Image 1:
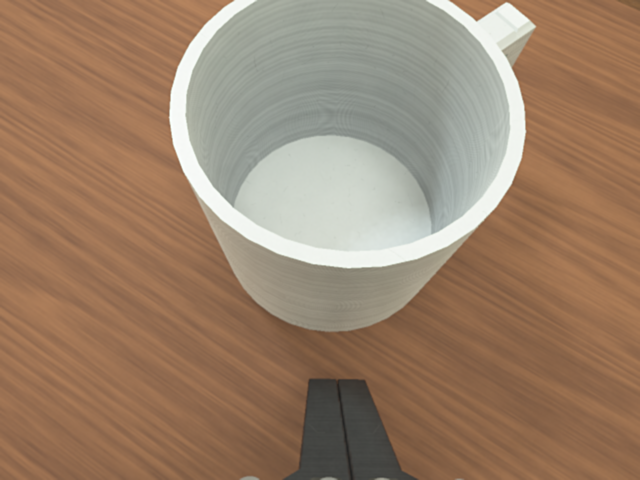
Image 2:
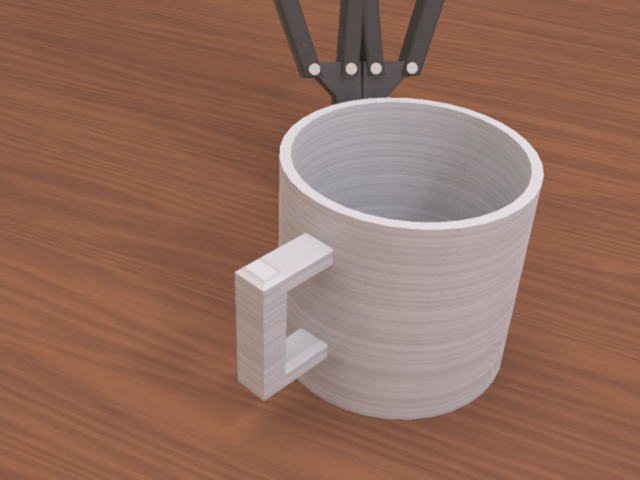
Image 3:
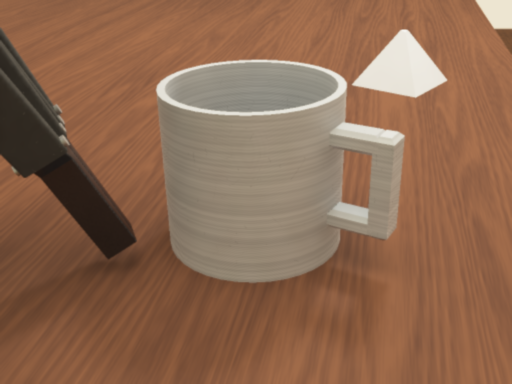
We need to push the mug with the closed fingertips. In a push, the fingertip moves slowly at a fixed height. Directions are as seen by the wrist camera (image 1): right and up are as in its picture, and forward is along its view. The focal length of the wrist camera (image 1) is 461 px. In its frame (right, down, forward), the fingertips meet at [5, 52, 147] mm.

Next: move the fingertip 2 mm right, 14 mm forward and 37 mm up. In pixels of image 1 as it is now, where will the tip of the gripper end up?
[339, 283]

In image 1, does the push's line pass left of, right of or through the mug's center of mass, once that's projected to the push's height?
Through it

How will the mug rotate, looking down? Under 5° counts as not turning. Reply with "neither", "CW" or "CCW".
neither

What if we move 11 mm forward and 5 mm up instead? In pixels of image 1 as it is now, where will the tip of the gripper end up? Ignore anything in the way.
[335, 377]

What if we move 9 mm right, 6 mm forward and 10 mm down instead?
[361, 424]

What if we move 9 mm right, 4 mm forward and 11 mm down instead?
[363, 430]

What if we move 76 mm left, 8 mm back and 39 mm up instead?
[85, 282]
